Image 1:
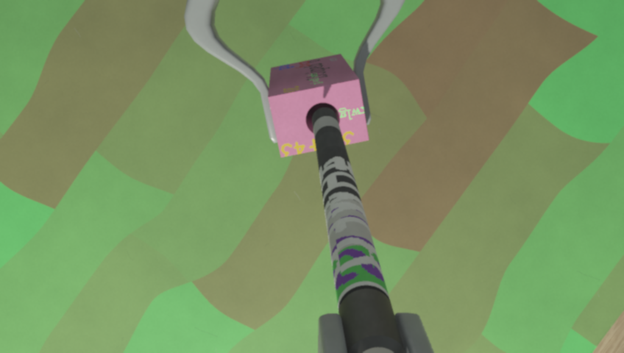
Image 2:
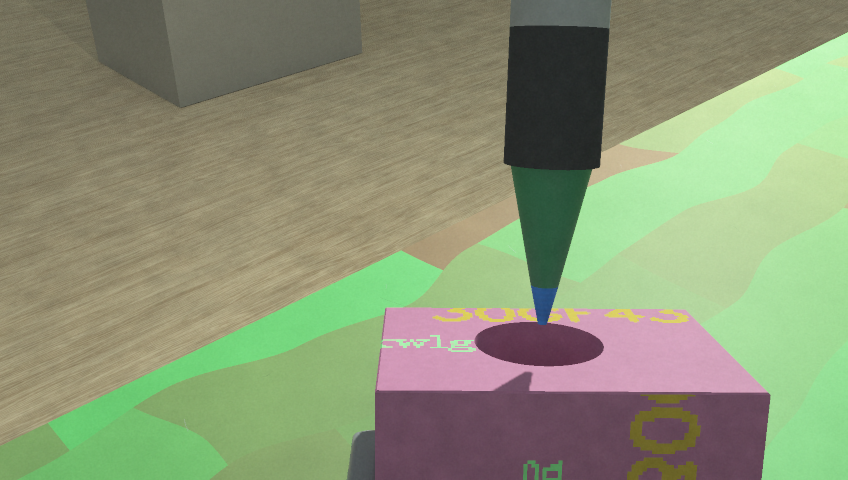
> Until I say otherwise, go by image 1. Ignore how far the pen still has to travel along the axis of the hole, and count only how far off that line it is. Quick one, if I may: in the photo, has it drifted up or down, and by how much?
Up, 4.1 mm
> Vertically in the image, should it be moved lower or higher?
Lower
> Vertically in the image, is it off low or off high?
High
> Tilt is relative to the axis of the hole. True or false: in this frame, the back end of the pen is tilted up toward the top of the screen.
False
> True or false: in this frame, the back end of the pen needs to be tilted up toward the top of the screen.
True
